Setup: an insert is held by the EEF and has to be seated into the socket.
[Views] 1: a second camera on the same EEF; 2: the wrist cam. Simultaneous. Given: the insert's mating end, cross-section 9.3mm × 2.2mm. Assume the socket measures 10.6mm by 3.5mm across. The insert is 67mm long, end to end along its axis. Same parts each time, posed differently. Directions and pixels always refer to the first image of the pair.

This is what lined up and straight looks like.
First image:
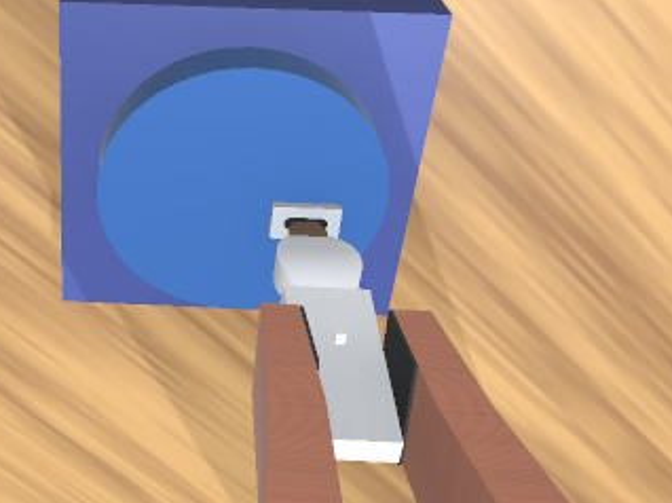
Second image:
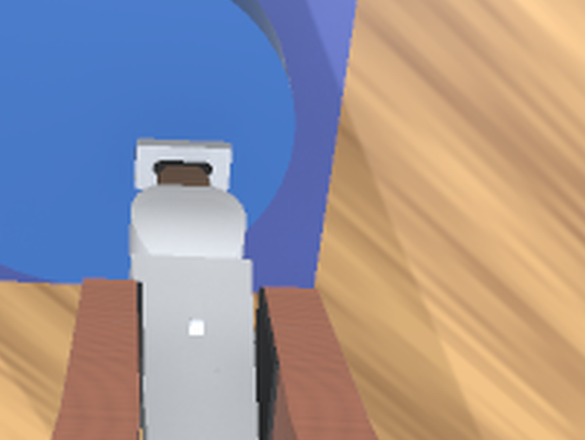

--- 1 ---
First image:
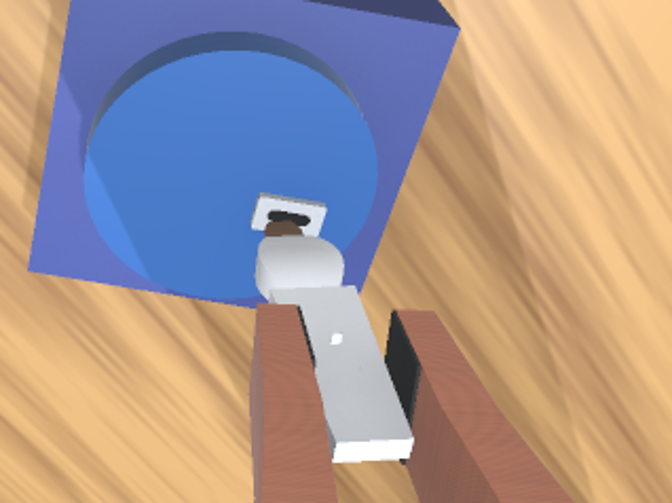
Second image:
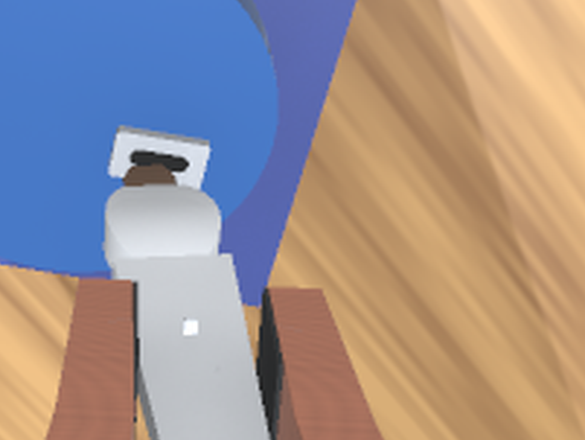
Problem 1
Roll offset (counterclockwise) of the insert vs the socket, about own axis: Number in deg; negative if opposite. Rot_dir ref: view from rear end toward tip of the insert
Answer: 8.5

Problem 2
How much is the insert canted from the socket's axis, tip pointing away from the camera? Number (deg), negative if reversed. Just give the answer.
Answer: -3.6

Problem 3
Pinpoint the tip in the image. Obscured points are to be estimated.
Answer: (279, 223)

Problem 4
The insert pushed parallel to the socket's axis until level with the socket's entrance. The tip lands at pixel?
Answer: (279, 222)

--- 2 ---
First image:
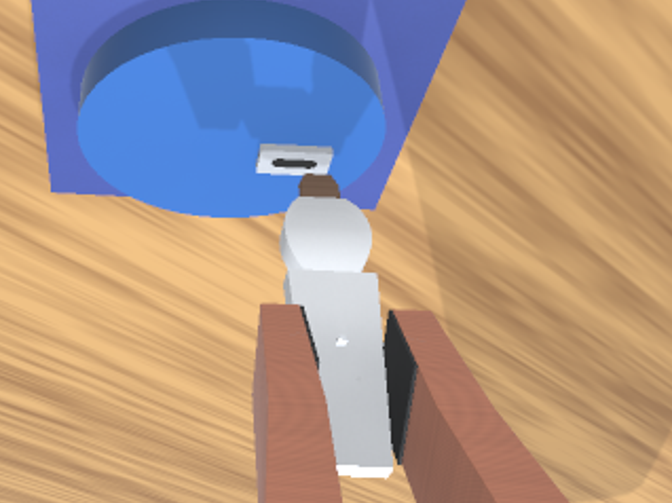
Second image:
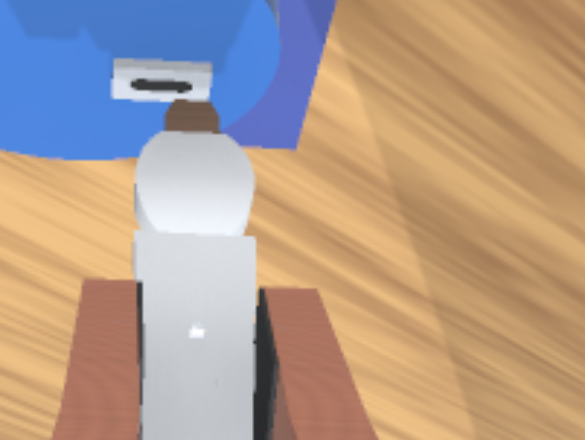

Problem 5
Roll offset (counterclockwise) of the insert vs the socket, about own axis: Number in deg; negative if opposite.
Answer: 0.0

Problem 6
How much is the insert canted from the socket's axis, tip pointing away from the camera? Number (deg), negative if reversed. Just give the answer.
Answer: 2.8

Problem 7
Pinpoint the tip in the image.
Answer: (317, 175)

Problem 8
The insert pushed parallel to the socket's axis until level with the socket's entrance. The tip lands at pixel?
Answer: (316, 165)

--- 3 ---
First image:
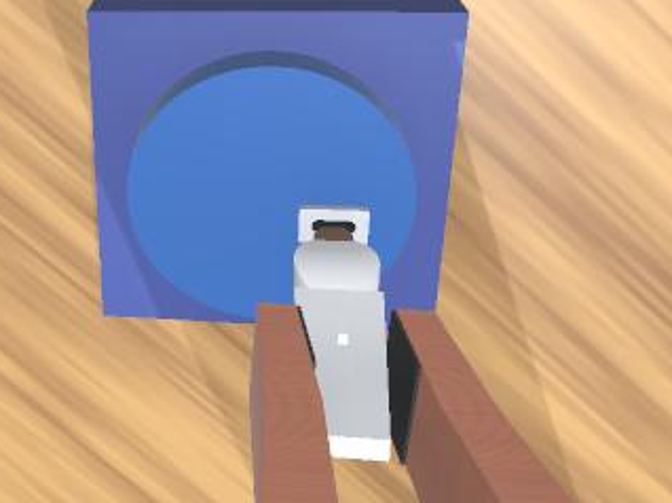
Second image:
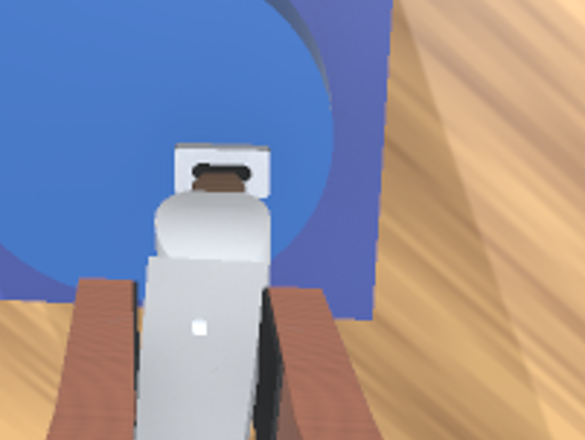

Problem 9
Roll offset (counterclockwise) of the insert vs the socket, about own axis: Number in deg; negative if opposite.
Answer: 1.7

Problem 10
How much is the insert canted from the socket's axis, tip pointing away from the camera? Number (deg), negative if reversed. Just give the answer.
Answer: -4.2

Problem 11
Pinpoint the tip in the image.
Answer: (332, 229)

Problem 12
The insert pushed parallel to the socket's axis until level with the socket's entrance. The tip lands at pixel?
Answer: (332, 226)

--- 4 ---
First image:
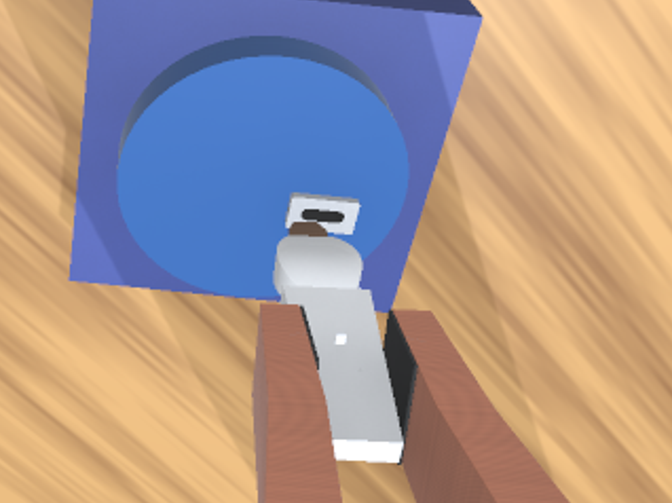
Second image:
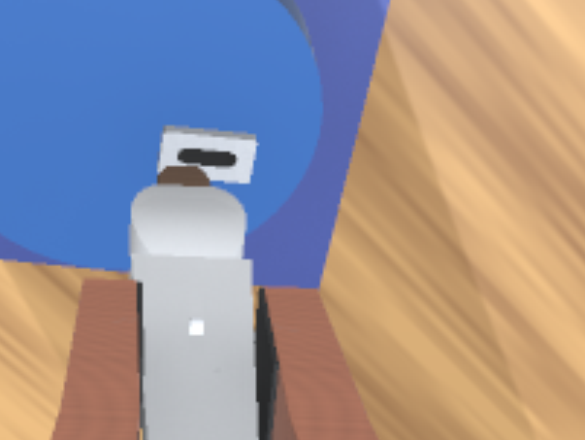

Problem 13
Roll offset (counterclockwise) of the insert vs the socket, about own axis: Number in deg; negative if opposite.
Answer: 4.1

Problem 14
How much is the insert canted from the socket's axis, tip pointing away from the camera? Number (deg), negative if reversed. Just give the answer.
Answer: 0.0

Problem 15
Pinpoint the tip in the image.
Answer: (305, 224)

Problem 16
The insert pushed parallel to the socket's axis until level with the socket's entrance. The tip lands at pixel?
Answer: (304, 218)
